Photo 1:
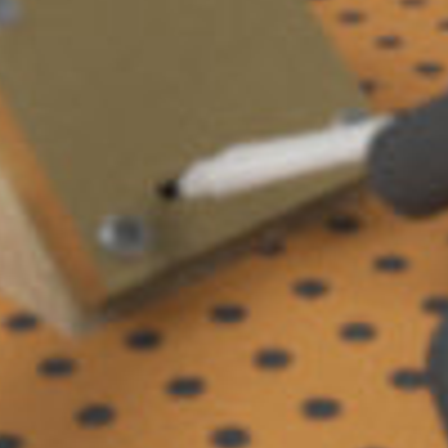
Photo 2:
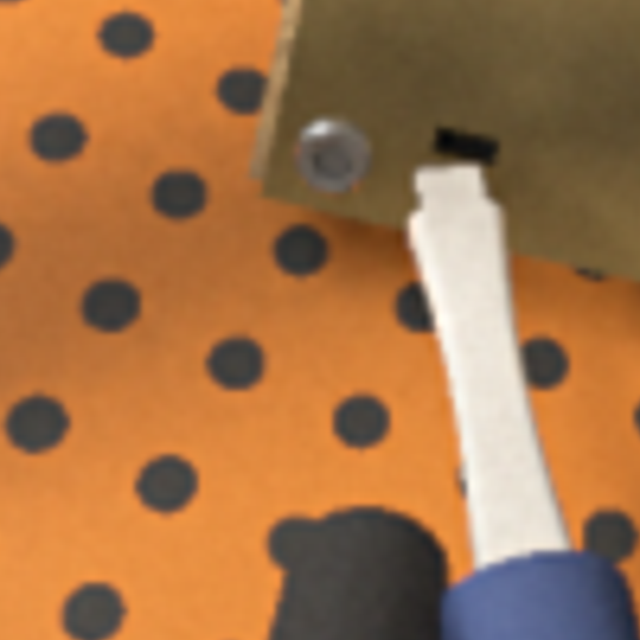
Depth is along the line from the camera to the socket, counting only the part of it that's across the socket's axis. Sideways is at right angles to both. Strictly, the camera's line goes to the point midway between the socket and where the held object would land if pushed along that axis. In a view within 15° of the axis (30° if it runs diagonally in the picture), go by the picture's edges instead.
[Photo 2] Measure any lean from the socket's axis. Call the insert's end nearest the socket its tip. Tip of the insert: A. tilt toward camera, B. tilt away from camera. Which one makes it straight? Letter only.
B
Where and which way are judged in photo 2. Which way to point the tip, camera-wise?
Away from the camera.
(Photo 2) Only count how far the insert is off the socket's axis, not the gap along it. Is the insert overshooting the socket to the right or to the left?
left
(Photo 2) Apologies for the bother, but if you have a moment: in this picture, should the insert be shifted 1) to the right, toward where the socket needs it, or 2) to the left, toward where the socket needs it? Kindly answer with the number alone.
1
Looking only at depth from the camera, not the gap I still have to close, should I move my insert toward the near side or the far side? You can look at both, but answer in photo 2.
Toward the near side.
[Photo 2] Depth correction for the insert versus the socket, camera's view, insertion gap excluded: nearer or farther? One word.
nearer
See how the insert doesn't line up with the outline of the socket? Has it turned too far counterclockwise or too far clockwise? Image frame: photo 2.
counterclockwise
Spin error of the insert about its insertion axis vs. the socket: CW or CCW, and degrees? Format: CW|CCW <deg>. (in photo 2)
CCW 14
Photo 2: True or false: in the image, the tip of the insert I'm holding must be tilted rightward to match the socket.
True
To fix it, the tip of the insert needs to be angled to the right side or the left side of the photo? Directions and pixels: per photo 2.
It needs to be angled to the right side.
